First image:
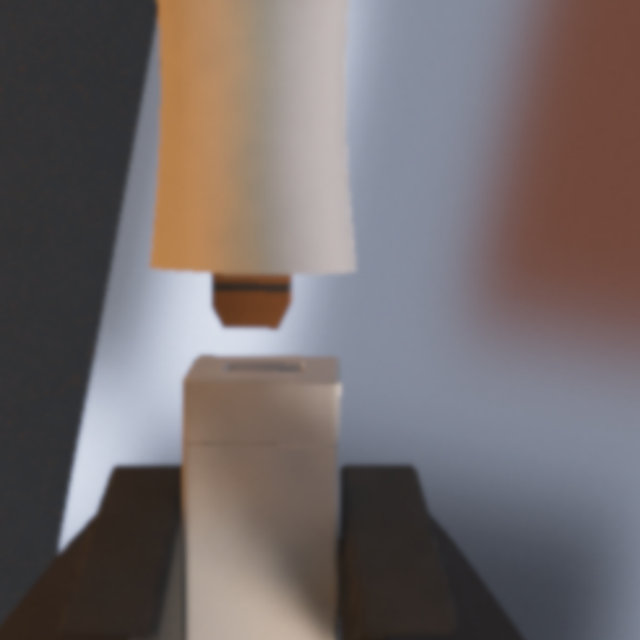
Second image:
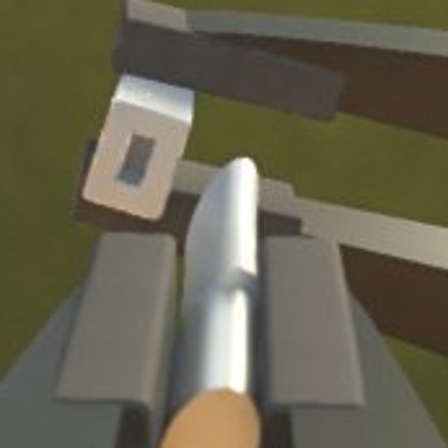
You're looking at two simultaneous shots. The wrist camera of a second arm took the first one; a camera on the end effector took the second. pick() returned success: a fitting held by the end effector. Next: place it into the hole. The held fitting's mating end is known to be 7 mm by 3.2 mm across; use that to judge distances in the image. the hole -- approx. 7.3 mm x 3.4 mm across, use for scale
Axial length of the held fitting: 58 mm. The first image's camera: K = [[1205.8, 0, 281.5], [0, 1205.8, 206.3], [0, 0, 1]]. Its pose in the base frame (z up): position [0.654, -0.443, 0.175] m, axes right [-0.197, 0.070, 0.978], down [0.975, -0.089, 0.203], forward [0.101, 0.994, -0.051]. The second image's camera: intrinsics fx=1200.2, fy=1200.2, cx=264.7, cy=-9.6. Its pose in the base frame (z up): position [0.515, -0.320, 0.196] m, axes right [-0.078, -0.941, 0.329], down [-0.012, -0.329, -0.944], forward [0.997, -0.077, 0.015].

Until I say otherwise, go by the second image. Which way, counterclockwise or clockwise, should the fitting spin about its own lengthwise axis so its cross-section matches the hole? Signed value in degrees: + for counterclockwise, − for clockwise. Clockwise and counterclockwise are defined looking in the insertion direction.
2

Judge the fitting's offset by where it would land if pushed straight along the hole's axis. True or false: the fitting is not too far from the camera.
False

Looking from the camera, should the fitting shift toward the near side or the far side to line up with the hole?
Near side

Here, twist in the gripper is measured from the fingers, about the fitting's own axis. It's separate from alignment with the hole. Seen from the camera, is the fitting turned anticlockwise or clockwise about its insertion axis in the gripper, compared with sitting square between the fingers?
Clockwise
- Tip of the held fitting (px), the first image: (251, 326)
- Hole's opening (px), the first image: (264, 366)
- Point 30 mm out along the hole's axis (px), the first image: (265, 67)
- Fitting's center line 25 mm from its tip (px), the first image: (252, 46)
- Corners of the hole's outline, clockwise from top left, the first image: (229, 362), (300, 363), (299, 370), (226, 369)
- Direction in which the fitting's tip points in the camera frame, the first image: [0.00, 1.00, 0.09]
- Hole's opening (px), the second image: (136, 161)
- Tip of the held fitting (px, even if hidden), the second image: (222, 207)
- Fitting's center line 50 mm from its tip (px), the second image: (210, 404)
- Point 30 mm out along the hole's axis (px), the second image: (112, 248)
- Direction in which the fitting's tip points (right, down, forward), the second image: [-0.01, -0.19, 0.98]
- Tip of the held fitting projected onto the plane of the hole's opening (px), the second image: (223, 190)
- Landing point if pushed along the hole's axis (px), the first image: (251, 397)

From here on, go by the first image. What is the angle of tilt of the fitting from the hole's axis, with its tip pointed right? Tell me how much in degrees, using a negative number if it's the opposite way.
0

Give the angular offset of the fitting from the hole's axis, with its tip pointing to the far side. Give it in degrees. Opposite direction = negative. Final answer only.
0
